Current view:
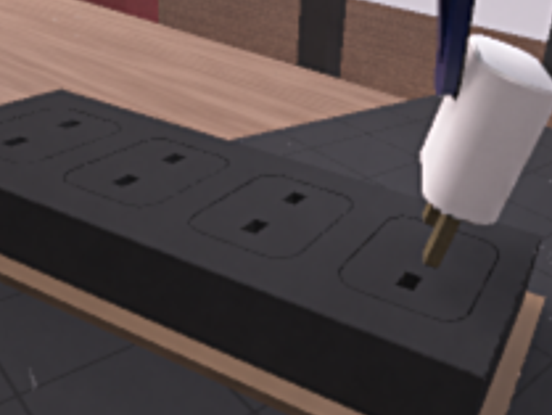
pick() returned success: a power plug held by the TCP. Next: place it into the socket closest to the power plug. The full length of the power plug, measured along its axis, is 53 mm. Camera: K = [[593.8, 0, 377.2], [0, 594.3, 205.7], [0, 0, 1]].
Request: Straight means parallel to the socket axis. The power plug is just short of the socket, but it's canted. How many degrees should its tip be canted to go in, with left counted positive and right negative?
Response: -13°
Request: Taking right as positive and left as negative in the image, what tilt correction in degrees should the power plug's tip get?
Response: 13°
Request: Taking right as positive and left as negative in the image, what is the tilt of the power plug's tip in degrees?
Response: -13°
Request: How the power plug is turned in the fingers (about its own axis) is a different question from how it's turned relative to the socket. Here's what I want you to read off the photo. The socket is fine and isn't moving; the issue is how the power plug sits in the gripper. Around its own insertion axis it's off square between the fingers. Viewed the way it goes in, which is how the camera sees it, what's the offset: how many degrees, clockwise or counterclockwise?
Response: 11 degrees clockwise
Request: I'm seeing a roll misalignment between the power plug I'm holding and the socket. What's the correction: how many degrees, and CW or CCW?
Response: 21° CW
